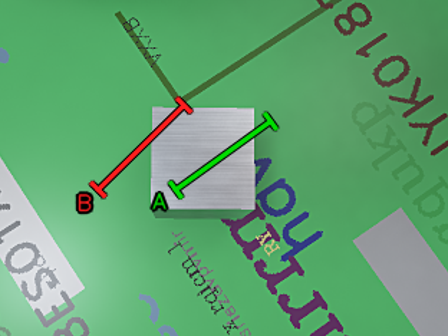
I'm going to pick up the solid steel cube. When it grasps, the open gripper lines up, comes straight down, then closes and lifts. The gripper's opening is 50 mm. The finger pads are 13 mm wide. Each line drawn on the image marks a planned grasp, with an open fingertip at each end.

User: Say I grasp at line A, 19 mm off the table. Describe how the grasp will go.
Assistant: A finger hits the solid steel cube on the way in.
